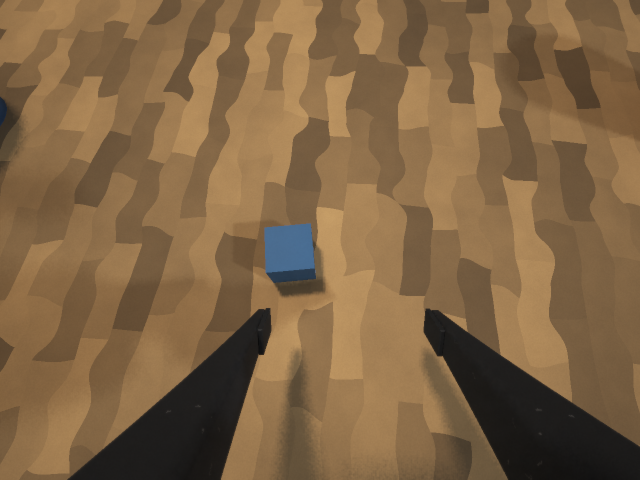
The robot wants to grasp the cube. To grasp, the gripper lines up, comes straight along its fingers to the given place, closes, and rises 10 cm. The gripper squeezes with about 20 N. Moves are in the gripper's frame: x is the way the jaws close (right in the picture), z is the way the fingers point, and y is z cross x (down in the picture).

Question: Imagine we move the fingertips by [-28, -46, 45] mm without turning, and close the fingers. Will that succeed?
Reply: No.

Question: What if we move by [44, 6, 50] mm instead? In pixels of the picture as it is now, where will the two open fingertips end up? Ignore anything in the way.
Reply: [357, 286] and [469, 287]

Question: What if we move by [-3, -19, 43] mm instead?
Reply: [276, 250] and [396, 250]

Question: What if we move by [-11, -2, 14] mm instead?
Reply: [253, 300] and [393, 300]

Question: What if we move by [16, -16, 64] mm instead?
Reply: [312, 244] and [419, 245]
